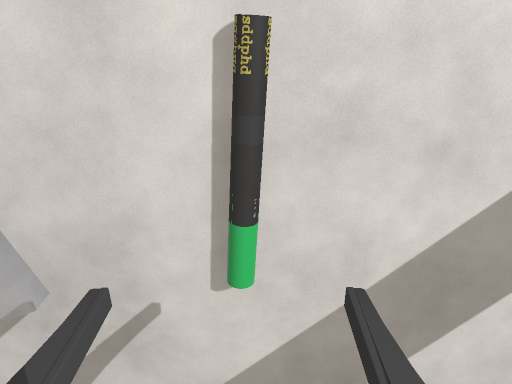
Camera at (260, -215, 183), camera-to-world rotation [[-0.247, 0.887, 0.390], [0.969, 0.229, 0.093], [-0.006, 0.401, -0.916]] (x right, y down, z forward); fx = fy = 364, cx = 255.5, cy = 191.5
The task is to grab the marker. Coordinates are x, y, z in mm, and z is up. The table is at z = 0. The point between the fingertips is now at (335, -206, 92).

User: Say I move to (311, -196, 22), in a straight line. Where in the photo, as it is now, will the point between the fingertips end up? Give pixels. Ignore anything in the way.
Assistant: (271, 161)

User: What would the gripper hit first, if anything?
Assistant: Nothing
